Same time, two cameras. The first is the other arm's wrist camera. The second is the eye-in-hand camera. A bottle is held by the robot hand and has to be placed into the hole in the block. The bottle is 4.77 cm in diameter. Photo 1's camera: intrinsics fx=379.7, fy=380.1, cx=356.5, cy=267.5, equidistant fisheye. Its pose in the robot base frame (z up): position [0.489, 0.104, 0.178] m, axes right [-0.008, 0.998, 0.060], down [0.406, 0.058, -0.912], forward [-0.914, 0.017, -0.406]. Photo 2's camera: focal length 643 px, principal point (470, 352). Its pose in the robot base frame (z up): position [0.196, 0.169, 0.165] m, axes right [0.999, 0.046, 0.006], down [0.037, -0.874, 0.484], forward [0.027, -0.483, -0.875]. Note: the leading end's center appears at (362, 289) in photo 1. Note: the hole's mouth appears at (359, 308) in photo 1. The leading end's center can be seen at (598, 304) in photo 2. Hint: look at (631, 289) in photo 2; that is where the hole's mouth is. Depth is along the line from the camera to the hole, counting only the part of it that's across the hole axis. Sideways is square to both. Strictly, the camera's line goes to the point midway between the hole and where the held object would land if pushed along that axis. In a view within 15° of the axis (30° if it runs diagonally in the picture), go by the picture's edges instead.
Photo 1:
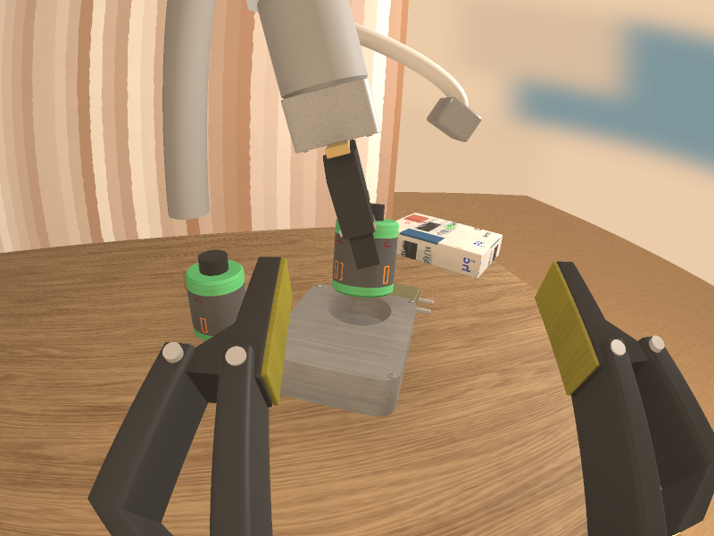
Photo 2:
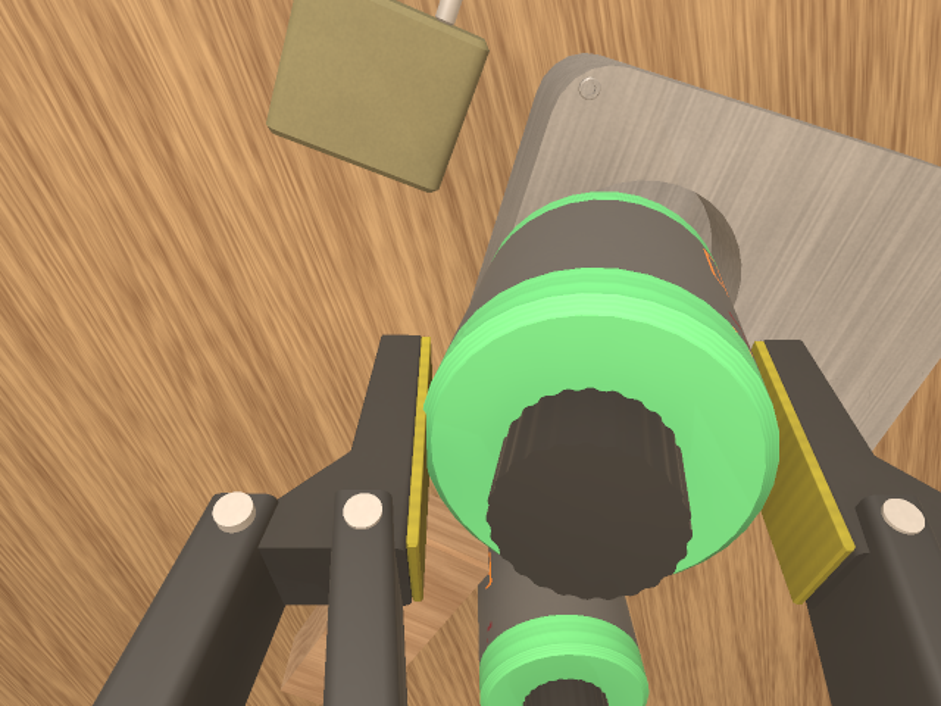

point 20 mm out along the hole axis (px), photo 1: (361, 285)

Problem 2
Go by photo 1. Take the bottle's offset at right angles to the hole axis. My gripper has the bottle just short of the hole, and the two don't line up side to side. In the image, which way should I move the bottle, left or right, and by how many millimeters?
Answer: Left, 1 mm

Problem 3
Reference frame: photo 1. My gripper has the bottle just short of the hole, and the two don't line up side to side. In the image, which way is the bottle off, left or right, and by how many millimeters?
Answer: Right, 1 mm

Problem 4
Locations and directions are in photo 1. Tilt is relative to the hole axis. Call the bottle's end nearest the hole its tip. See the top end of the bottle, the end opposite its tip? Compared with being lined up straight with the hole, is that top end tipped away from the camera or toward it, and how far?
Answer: Away from the camera, 12 degrees.

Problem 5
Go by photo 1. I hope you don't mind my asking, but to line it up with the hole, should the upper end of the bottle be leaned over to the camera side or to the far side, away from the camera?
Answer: Camera side
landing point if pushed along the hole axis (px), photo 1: (361, 302)
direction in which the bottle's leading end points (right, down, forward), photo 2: [0.20, -0.46, 0.87]
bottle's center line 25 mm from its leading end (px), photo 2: (595, 360)

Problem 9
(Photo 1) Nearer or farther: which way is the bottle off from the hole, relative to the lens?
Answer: Farther

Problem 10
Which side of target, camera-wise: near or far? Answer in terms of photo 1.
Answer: Far.
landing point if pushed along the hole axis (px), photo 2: (589, 282)
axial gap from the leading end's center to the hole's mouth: 12 mm
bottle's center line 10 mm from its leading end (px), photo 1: (363, 277)
